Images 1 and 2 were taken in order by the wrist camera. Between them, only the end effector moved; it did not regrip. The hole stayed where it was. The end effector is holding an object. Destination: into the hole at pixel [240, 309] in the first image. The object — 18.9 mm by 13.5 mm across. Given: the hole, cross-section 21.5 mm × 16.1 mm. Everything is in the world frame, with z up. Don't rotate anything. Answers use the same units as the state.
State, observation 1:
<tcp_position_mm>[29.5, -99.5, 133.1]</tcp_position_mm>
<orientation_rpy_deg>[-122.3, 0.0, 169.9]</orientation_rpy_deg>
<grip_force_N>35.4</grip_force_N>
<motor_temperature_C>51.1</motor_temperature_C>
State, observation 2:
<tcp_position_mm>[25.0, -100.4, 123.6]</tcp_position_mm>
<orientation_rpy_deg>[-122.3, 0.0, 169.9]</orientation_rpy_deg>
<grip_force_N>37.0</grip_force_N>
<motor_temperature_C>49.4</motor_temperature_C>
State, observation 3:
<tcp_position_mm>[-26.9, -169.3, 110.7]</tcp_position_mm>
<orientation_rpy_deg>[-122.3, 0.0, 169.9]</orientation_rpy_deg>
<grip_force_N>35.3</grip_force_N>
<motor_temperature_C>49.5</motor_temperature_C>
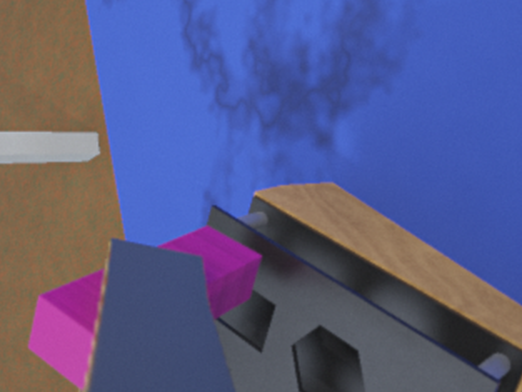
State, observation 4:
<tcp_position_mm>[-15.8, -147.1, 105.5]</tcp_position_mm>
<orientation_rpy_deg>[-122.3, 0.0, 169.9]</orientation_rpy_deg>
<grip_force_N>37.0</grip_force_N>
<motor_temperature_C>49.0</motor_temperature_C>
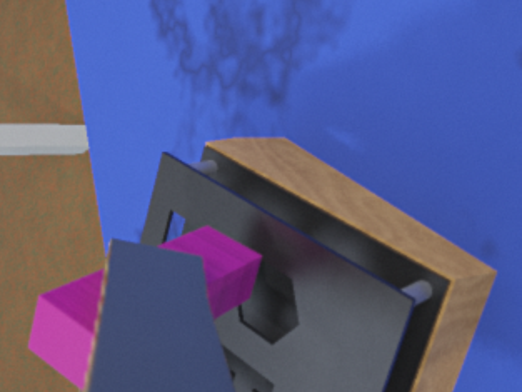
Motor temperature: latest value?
49.0 C
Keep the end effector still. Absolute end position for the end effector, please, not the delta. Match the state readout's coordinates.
[-15.8, -147.1, 105.5]
